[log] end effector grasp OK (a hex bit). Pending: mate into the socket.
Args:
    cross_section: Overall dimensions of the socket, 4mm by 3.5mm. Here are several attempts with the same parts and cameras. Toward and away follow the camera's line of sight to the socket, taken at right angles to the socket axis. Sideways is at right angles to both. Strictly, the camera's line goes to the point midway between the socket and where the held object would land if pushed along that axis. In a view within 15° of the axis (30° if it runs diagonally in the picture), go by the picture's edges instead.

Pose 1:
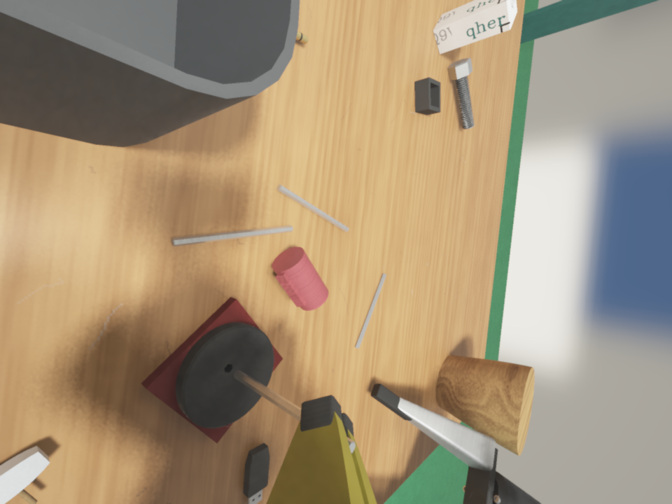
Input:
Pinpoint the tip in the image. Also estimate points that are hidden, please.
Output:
[236, 373]

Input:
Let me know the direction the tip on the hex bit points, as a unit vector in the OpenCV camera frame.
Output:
[-0.76, -0.08, 0.65]

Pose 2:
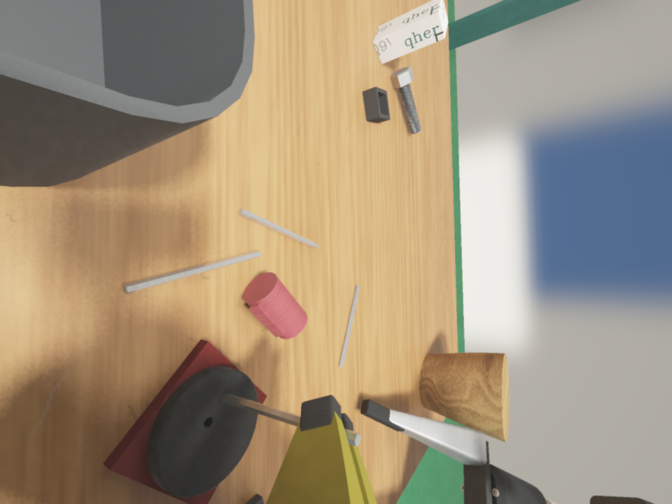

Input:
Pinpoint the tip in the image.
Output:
[225, 397]

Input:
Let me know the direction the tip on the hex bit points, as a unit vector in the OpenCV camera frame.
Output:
[-0.83, 0.07, 0.55]

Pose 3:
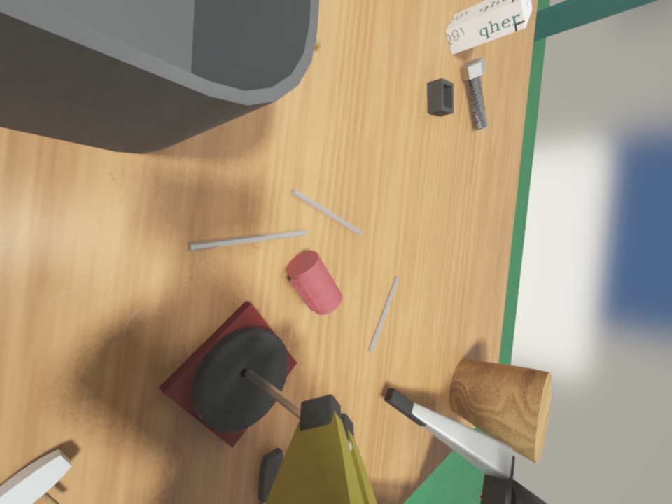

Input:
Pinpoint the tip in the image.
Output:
[248, 373]

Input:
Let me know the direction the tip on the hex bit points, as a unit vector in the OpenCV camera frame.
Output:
[-0.68, -0.06, 0.73]

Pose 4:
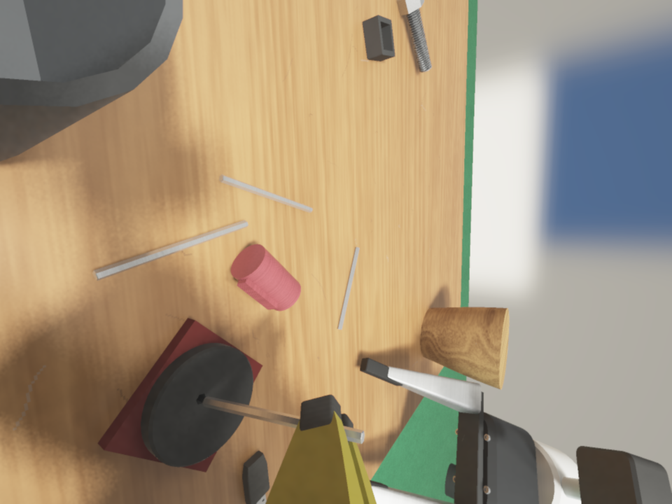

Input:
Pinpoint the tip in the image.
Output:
[205, 401]

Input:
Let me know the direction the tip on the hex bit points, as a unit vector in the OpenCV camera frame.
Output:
[-0.92, 0.02, 0.38]

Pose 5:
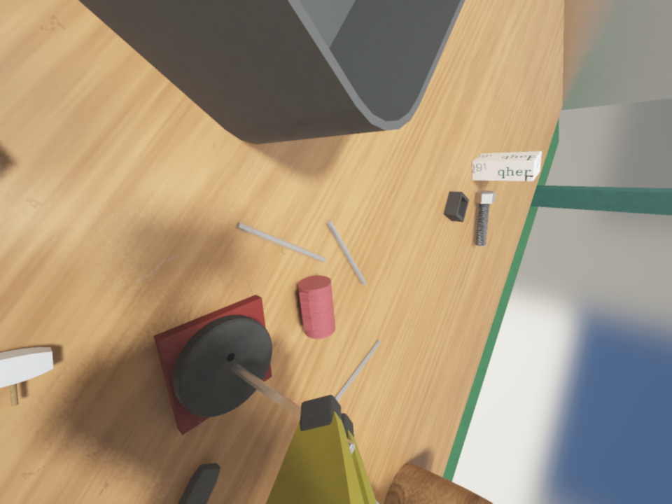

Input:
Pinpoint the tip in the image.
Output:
[235, 367]

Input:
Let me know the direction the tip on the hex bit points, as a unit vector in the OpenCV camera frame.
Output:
[-0.76, -0.14, 0.63]
